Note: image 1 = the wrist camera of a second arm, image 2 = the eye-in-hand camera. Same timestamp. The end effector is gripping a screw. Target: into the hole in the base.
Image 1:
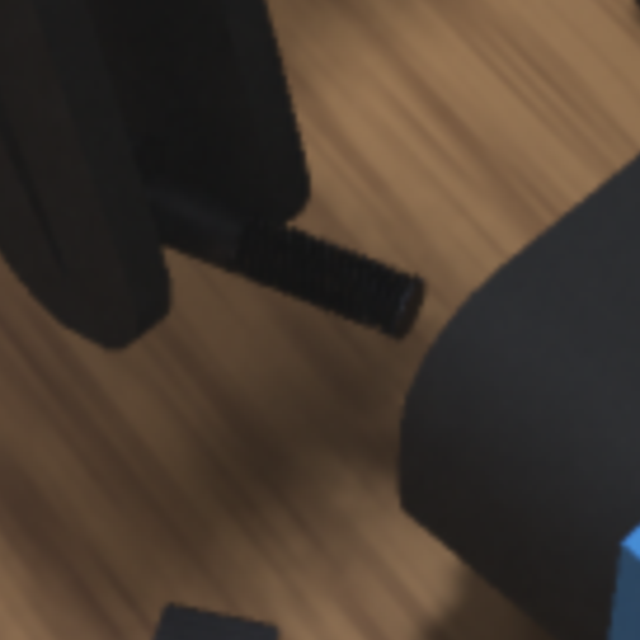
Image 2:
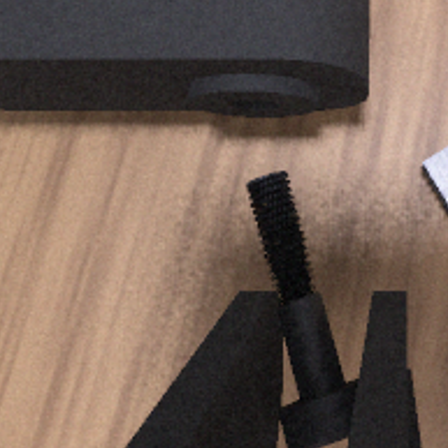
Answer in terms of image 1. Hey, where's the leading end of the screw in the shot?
(412, 309)
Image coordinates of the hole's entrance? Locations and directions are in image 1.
(507, 341)
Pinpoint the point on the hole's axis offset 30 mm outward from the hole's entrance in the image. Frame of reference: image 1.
(257, 144)
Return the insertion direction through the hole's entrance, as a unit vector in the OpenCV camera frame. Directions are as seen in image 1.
[0.70, 0.56, -0.45]
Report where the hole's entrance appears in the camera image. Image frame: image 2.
(254, 105)
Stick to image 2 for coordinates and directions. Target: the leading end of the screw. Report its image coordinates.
(266, 178)
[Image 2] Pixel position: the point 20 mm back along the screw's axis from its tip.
(307, 333)
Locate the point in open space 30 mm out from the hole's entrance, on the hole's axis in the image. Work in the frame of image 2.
(237, 350)
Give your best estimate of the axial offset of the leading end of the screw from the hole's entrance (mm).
9.2
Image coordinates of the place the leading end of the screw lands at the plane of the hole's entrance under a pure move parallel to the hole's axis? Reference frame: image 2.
(270, 109)
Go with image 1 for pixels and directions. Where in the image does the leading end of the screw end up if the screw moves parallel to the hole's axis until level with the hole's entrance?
(491, 372)
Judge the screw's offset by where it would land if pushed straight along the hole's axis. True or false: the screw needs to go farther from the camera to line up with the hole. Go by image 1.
False
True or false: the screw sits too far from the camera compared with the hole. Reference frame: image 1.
True
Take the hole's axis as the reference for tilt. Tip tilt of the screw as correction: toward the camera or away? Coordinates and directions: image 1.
As correction, the tip should be tilted 9° toward the camera.
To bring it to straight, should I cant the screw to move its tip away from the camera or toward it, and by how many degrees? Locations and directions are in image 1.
Tip toward the camera, 9°
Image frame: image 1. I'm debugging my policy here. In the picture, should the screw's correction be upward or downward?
Upward
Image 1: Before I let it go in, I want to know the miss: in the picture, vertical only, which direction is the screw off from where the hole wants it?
Down
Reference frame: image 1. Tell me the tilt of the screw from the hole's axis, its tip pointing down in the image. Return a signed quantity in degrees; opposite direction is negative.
-16
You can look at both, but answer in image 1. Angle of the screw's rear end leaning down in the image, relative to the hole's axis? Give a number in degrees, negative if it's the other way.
16
